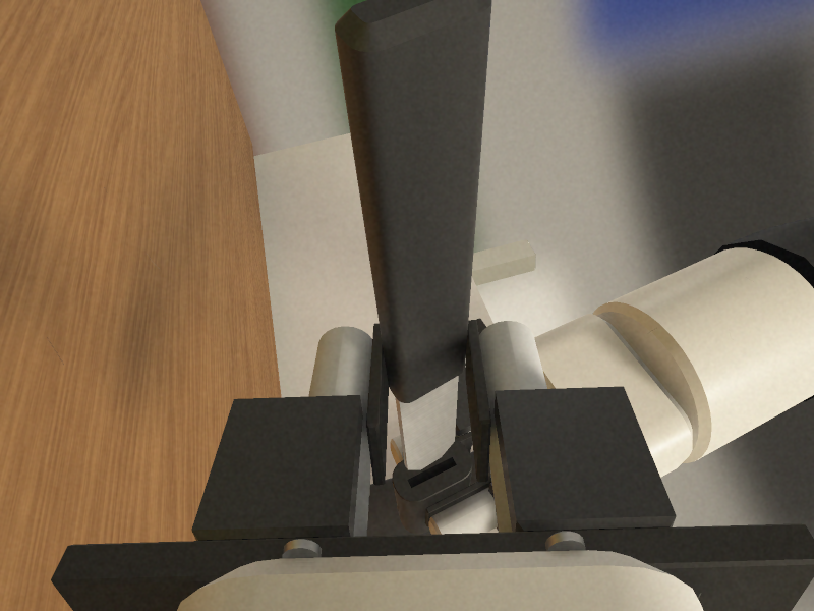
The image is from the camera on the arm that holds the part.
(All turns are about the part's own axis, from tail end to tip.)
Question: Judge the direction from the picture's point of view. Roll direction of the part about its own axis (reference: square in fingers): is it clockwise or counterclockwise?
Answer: counterclockwise

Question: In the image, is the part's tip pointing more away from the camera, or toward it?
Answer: away
